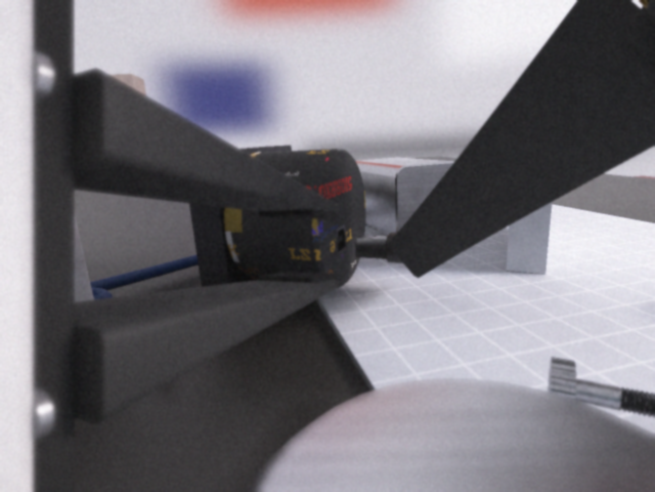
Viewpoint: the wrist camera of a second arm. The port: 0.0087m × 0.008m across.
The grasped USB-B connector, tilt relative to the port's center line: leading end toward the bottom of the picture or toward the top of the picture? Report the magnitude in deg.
down, 1°

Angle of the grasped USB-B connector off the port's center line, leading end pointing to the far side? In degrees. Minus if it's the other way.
-2

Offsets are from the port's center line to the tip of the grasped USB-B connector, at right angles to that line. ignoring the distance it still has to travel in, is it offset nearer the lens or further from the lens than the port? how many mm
further from the lens, 1.8 mm
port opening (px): (341, 239)
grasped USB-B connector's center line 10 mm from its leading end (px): (383, 246)
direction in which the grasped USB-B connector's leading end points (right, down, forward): [-0.93, -0.04, 0.36]
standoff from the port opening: 6.6 mm
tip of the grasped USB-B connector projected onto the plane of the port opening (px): (342, 244)
